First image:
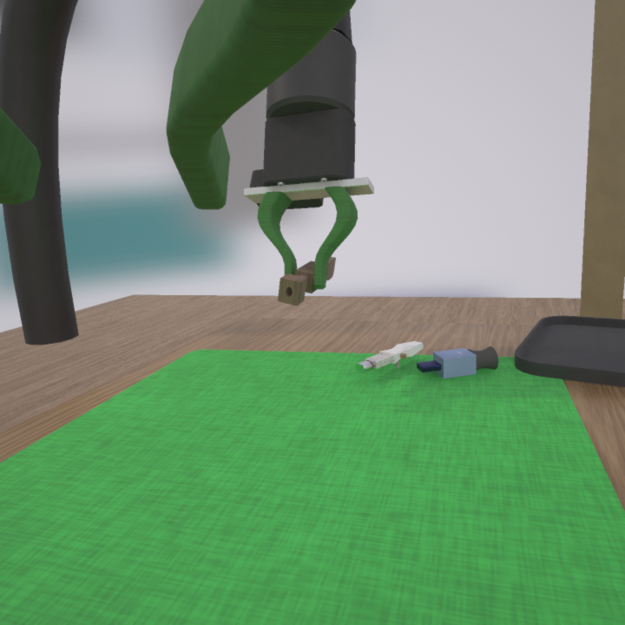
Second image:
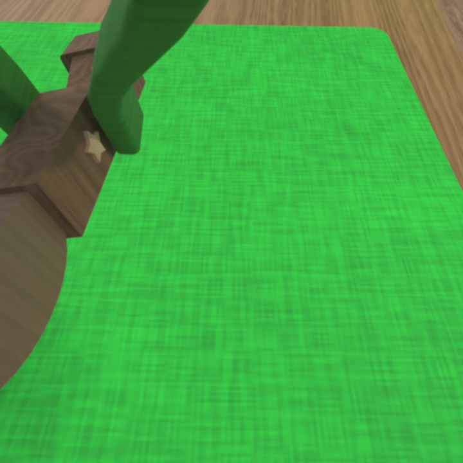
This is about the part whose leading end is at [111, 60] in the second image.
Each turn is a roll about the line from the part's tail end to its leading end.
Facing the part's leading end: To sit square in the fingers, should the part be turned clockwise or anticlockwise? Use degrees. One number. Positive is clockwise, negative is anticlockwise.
-13
